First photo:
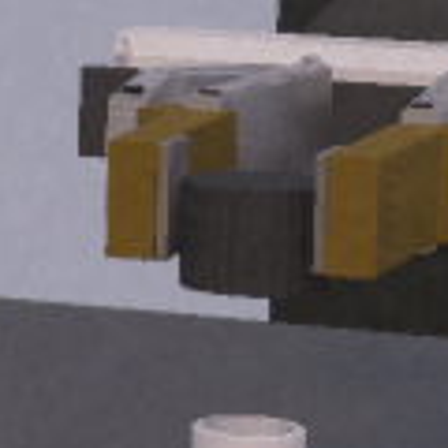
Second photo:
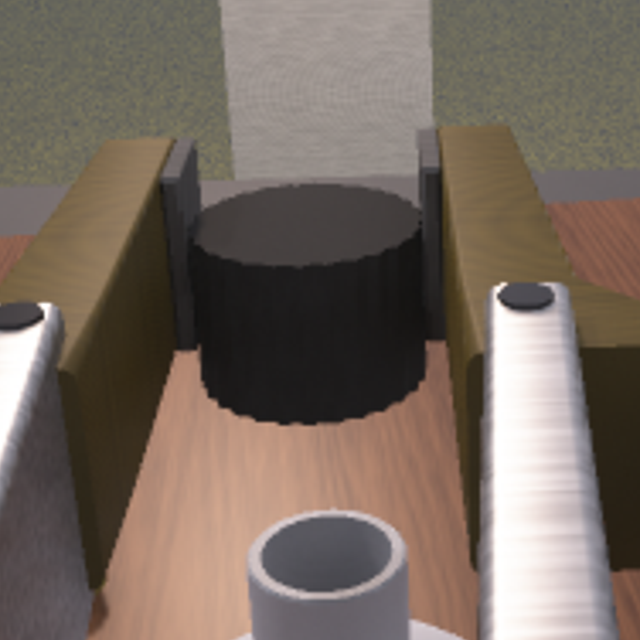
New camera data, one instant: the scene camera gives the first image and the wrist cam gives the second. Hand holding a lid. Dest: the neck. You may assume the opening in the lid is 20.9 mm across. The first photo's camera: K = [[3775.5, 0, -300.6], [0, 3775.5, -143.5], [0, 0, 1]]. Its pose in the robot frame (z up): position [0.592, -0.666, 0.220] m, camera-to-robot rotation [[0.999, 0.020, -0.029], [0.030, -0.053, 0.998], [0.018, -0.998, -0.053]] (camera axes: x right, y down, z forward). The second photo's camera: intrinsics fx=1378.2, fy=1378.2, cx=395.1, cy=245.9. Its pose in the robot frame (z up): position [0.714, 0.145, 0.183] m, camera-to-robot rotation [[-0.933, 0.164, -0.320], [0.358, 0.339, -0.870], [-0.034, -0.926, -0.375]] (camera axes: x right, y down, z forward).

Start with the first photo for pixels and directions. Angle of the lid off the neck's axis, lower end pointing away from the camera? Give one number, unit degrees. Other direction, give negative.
0
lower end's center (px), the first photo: (253, 285)
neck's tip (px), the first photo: (249, 426)
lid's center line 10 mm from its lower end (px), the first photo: (254, 229)
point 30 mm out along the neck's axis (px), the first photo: (253, 259)
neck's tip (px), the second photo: (326, 552)
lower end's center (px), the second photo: (314, 370)
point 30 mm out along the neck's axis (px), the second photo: (312, 335)
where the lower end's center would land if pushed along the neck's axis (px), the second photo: (326, 552)
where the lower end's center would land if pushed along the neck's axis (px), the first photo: (249, 426)
